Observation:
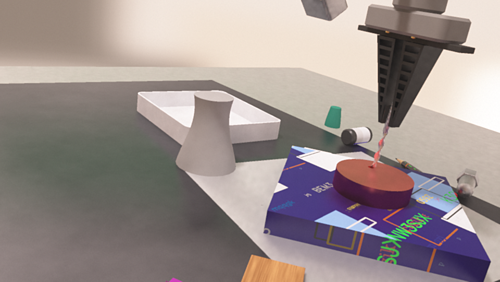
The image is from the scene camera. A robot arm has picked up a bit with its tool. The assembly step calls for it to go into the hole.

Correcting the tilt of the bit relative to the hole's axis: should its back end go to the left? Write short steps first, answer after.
Lower end at [373, 166]
50 mm back along its center line: [386, 128]
If it were straight, that would be at [383, 126]
The difference has a component of 3.2 px to the right
At about 0.92 px/mm, that's 3.2 / 0.92 = 3.5 mm
Its back end leans asin(3.5 / 50) = 4° that way, so its lower end points to the left
Answer: Yes
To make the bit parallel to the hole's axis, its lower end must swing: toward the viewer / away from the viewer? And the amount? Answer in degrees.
7 deg toward
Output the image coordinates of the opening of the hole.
[370, 167]
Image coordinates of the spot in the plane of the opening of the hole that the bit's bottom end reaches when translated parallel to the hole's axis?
[373, 166]
